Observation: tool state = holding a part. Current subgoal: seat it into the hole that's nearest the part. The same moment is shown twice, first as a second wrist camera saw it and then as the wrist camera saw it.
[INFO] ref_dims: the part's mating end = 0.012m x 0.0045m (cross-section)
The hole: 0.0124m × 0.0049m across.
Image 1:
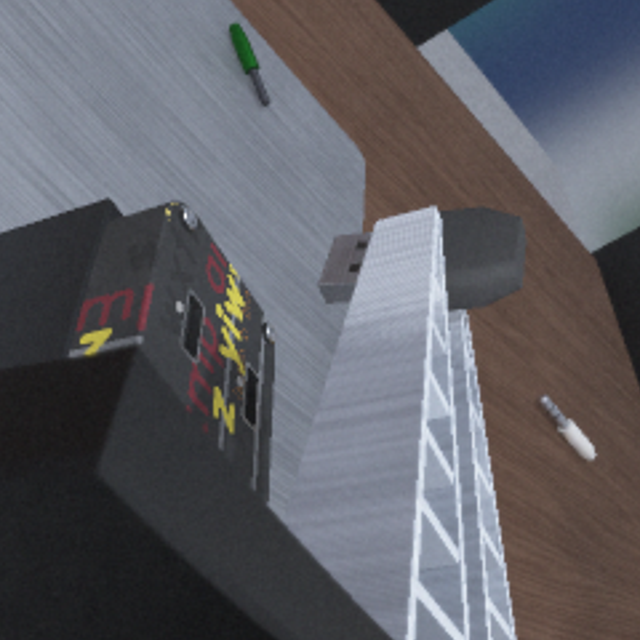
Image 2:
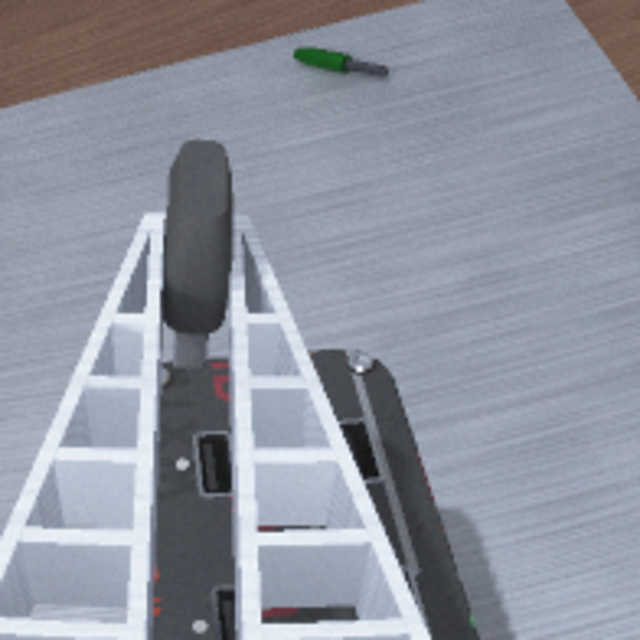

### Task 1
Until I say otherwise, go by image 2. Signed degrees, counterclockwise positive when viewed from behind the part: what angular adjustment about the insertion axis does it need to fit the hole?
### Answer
+5.2

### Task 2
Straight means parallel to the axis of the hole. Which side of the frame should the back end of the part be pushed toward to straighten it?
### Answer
Left

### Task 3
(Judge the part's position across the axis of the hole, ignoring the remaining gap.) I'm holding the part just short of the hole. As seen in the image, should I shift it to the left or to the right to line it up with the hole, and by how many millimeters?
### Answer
To the right, 4.0 mm

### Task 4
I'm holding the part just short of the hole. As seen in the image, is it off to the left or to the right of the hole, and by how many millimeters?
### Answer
To the left, 4.0 mm

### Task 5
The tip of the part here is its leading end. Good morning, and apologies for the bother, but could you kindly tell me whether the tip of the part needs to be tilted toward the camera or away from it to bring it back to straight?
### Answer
Toward
